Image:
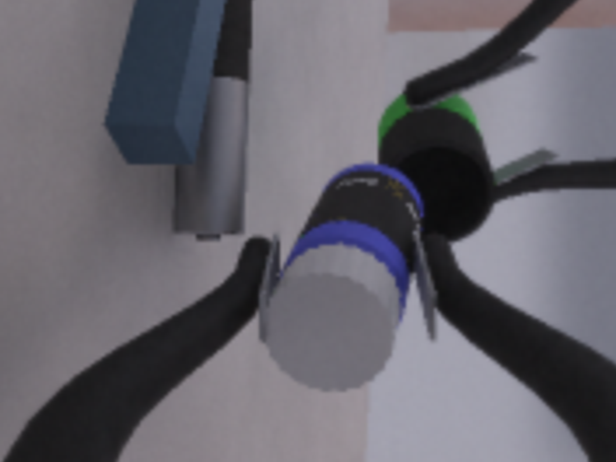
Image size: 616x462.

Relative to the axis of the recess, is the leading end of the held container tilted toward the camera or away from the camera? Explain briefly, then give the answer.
Leading end at (371, 210)
50 mm back along its center line: (336, 309)
If it were straight, that would be at (371, 334)
The difference has a component of 25.9 px toward the camera
At about 5.06 px/mm, that's 25.9 / 5.06 = 5.1 mm
Its tail end leans asin(5.1 / 50) = 6° that way, so its leading end points away from the camera
Answer: away

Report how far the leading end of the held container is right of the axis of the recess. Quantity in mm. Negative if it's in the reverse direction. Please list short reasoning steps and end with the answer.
Leading end at (371, 210), recess at (437, 194)
Gap along the axis ≈ 20.8 mm
Pushed straight in, it lands at (371, 173)
Its miss has a component of 63.8 px left
Scale that way ≈ 4.21 px/mm
Offset = 63.8 / 4.21 = 15.2 mm
Answer: -15.2

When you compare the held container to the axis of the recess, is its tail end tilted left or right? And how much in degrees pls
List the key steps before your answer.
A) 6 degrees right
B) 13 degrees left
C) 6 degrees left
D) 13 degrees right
Leading end at (371, 210)
50 mm back along its center line: (336, 309)
If it were straight, that would be at (371, 334)
The difference has a component of 32.3 px left
At about 5.91 px/mm, that's 32.3 / 5.91 = 5.5 mm
Its tail end leans asin(5.5 / 50) = 6° that way, so its leading end points right
Answer: C

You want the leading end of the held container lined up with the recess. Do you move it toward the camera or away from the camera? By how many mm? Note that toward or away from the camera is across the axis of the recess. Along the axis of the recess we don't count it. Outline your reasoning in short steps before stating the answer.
Leading end at (371, 210), recess at (437, 194)
Gap along the axis ≈ 20.8 mm
Pushed straight in, it lands at (371, 173)
Its miss has a component of 26.6 px toward the camera
Scale that way ≈ 3.83 px/mm
Offset = 26.6 / 3.83 = 6.9 mm
Answer: away, 6.9 mm

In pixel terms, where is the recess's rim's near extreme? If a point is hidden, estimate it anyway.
(434, 147)

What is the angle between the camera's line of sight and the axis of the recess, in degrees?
24 degrees

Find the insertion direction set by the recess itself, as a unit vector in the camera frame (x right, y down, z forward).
[0.07, -0.44, 0.89]

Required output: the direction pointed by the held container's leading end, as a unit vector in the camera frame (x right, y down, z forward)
[0.19, -0.36, 0.91]
